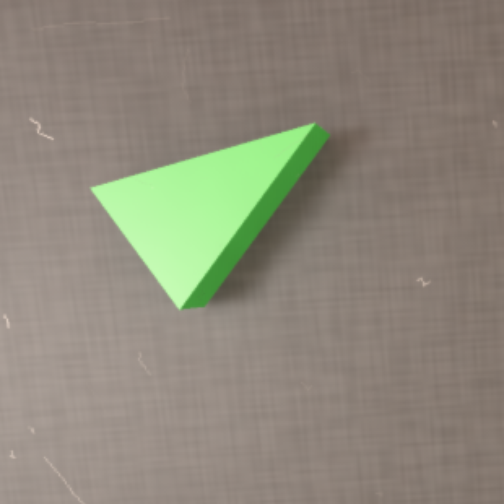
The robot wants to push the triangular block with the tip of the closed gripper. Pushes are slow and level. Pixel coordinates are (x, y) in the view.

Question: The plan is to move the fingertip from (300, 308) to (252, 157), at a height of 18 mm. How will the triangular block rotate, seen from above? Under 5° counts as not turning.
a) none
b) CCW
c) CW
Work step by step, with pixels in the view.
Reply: In the view, it goes mostly up.
The center of mass is at (207, 210). Projected to the push's height, it's at (199, 209).
The push's line passes right of the center of mass.
Pushing up, right of the center of mass, turns it counterclockwise.
Answer: b
